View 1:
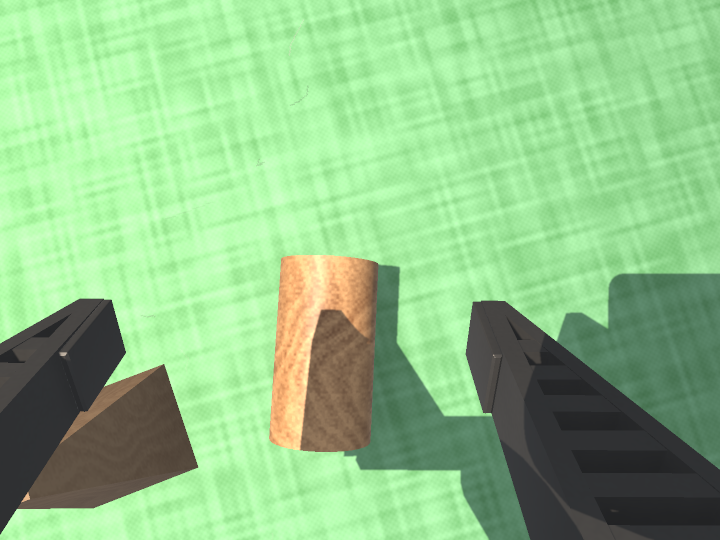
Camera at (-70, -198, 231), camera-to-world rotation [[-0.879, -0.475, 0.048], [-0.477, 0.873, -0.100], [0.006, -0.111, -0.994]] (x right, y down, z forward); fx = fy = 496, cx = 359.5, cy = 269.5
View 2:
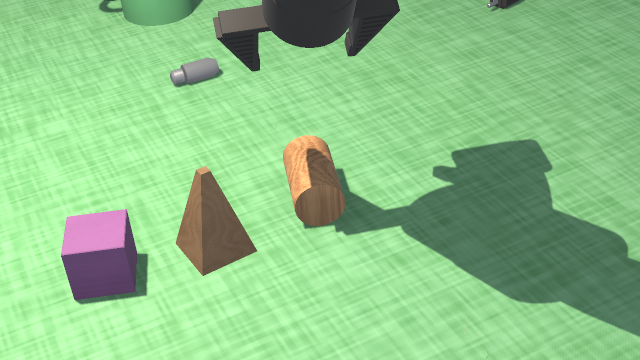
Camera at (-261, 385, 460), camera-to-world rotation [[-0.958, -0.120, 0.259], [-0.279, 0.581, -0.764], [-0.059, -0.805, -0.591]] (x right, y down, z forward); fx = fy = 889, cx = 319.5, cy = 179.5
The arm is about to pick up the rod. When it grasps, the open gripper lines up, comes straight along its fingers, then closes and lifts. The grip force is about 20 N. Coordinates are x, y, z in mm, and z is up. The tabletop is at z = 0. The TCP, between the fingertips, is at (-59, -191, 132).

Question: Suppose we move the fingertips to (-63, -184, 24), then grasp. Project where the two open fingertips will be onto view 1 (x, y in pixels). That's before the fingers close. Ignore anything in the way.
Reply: (241, 344) and (408, 345)

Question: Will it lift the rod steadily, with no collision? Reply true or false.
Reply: true
